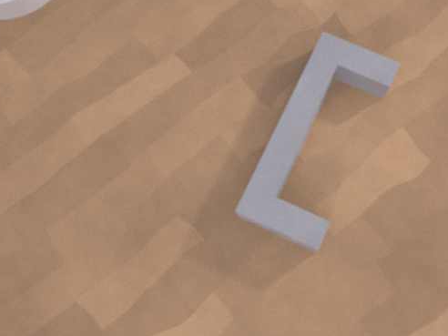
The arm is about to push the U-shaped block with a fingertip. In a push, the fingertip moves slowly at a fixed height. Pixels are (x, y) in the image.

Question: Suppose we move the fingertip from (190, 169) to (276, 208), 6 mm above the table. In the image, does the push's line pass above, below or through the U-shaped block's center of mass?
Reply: Below it

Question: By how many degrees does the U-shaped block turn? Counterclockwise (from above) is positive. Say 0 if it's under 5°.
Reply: 20
